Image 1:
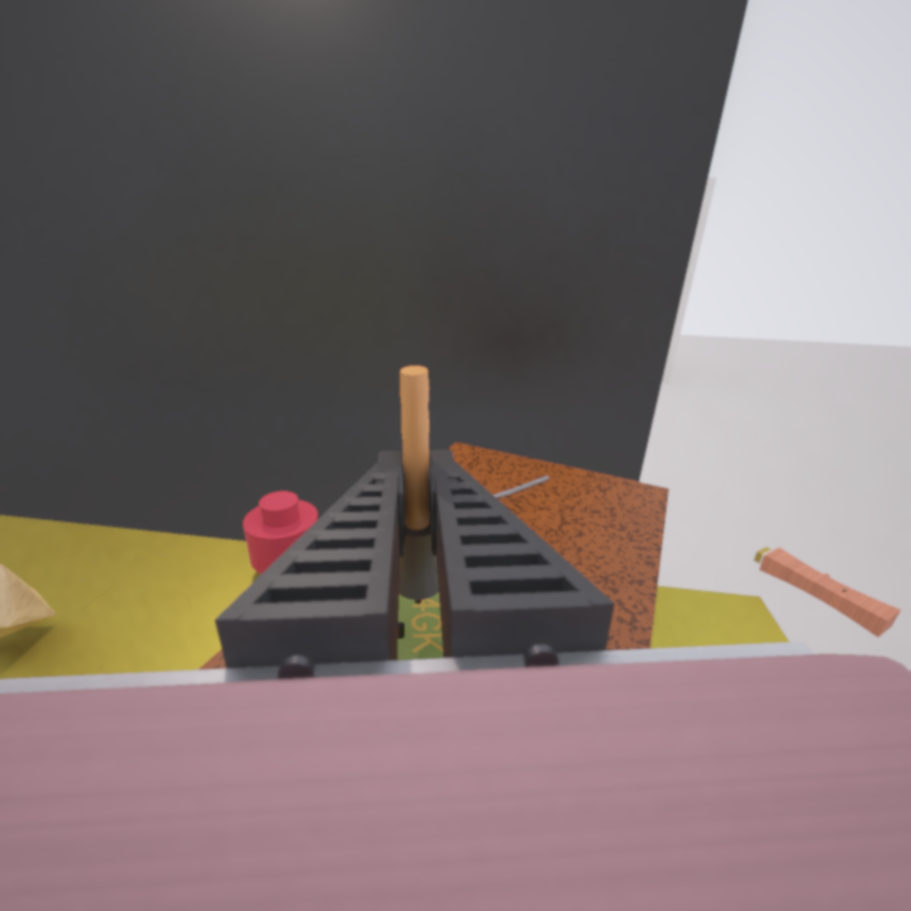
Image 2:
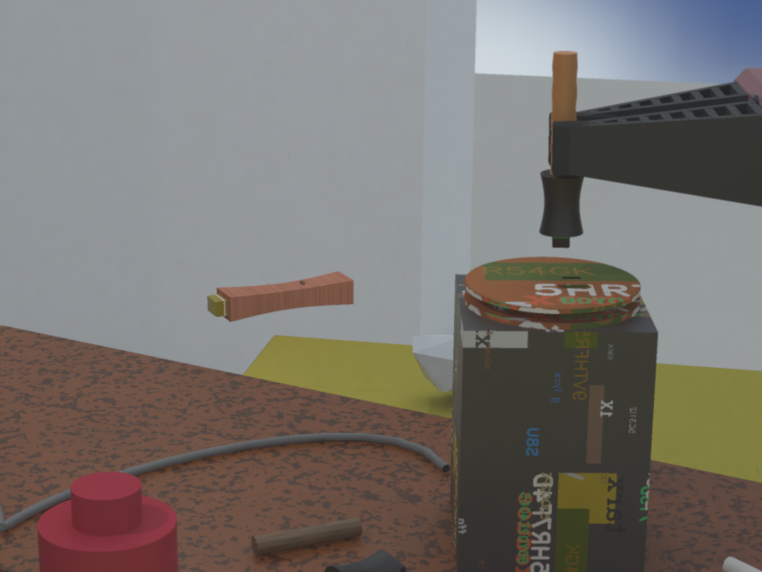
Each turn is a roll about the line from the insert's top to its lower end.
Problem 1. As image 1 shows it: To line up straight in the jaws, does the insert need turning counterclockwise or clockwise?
Counterclockwise
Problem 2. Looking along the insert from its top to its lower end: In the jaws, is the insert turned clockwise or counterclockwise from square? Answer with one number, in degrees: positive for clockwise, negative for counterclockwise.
7.2
